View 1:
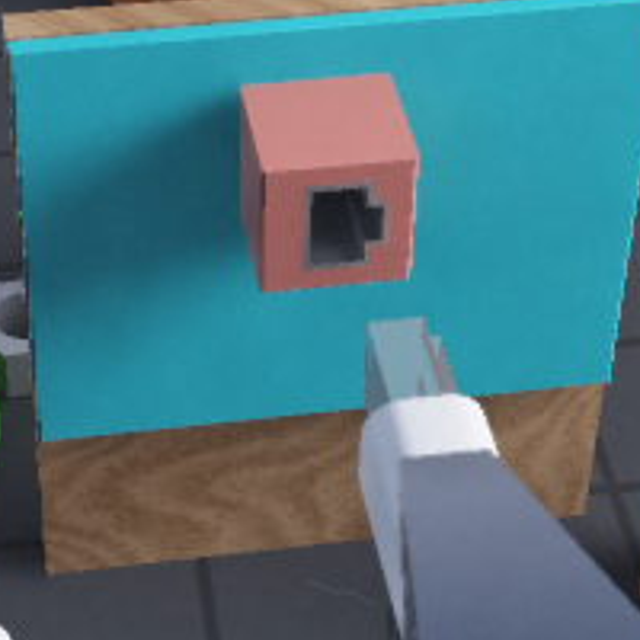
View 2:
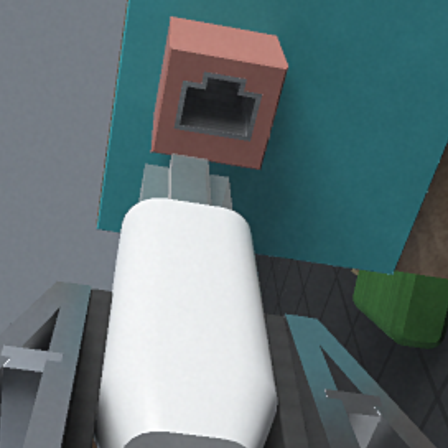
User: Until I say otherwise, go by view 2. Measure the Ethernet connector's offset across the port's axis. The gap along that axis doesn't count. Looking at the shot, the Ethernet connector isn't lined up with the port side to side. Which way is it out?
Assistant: Left
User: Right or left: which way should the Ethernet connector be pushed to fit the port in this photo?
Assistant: It should be pushed to the right.
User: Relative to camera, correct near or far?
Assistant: Far
